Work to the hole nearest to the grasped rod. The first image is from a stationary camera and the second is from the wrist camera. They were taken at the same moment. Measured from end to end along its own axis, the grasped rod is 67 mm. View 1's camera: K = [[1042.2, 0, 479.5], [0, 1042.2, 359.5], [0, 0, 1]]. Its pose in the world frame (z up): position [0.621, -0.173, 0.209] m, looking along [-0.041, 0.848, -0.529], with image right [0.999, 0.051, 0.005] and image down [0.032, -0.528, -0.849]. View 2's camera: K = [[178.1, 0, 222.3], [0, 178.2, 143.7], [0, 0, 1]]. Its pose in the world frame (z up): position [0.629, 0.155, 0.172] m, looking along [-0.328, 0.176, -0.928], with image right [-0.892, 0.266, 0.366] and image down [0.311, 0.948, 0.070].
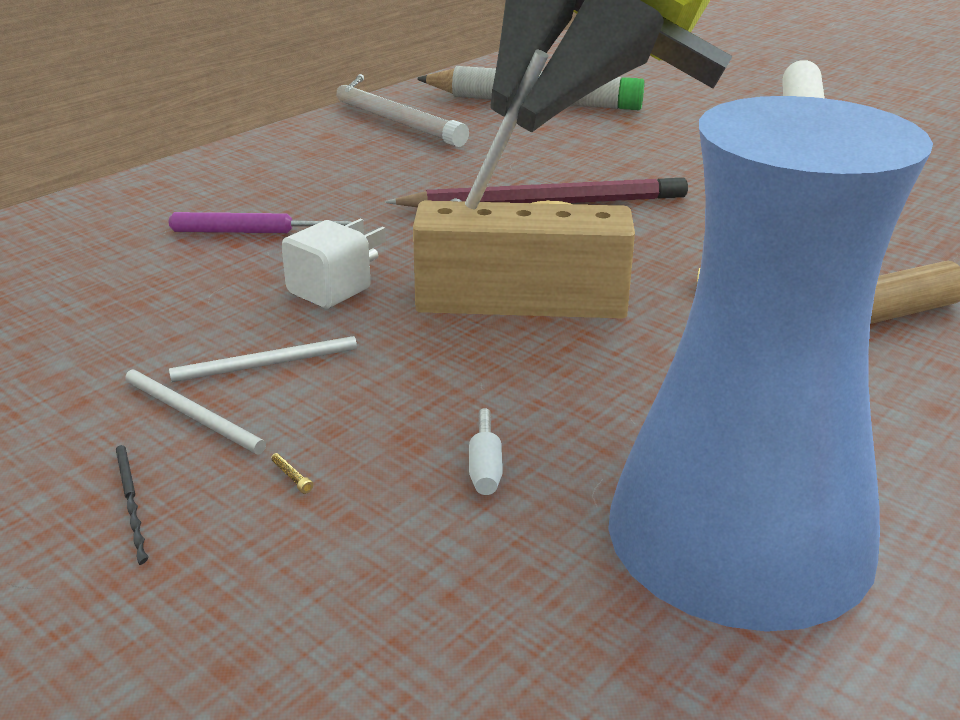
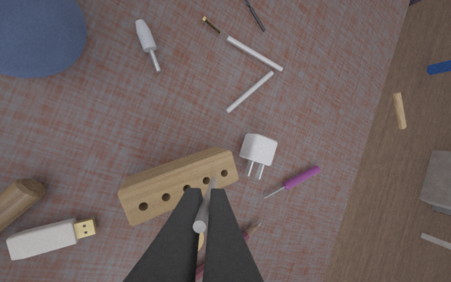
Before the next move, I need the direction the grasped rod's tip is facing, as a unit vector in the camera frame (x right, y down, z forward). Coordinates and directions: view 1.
[-0.38, 0.70, 0.60]

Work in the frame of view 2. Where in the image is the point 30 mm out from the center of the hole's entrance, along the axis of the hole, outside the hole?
[220, 193]

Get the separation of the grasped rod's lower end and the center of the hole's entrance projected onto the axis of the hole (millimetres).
2.4

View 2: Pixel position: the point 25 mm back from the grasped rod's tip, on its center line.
[210, 190]

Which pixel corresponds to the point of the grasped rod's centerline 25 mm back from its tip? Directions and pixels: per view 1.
[495, 152]

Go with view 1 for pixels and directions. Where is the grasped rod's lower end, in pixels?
[470, 205]

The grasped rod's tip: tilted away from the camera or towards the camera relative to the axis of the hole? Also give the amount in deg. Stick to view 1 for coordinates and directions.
8.7° away

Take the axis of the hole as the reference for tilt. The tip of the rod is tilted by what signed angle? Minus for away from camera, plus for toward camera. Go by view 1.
-8.7°

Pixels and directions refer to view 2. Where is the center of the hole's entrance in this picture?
[206, 180]

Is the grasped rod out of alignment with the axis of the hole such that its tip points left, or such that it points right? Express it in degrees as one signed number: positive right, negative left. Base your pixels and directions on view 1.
-21.8

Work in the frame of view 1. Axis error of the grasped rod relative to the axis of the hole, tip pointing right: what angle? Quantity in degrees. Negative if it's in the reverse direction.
-21.8

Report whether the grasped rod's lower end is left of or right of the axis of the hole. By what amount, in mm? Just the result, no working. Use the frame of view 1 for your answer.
5.2 mm left

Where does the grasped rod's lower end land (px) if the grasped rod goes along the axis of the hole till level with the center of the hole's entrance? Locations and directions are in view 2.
[212, 179]

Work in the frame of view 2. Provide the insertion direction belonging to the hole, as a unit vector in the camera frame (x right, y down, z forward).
[-0.37, -0.07, 0.93]

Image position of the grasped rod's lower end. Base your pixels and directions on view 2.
[213, 179]

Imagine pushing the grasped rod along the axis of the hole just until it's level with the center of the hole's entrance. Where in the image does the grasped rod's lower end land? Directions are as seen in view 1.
[470, 210]

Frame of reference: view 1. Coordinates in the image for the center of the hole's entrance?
[484, 212]

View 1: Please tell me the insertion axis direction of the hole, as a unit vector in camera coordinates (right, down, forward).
[-0.01, 0.85, 0.53]
